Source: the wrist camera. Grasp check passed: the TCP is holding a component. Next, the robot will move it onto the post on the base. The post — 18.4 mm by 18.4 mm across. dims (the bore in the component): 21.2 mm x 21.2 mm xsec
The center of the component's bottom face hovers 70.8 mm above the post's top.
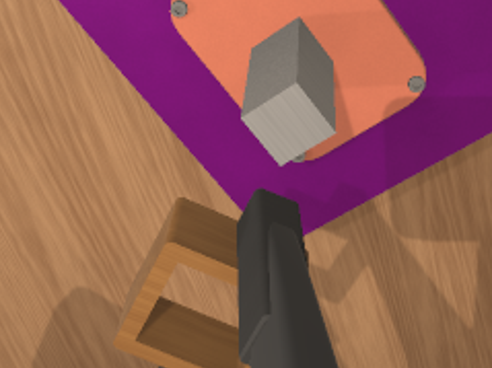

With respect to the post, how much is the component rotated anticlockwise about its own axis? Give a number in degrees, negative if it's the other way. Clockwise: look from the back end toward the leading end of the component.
28
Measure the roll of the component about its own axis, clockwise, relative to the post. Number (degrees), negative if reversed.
-28
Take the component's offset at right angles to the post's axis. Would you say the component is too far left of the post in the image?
Yes
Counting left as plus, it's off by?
13.0 mm
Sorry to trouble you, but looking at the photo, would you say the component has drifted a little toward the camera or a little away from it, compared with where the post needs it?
toward
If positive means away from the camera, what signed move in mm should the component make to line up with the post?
+2.8 mm
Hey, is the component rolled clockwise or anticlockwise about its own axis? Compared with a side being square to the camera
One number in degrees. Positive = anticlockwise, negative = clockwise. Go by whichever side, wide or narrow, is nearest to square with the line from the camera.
-17
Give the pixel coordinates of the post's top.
[288, 125]
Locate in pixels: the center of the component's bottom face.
[215, 274]
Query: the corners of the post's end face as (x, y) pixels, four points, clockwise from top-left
[240, 118], [296, 82], [336, 133], [280, 166]
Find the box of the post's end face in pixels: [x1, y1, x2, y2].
[240, 82, 336, 166]
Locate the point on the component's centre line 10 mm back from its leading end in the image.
[210, 306]
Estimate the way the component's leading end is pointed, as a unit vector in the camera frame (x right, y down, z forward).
[0.10, -0.51, 0.85]
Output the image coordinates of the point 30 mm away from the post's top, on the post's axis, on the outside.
[285, 184]
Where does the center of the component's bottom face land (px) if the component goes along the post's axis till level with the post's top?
[241, 111]
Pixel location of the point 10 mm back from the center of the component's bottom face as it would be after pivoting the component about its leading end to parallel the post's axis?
[210, 306]
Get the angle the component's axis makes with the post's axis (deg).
0
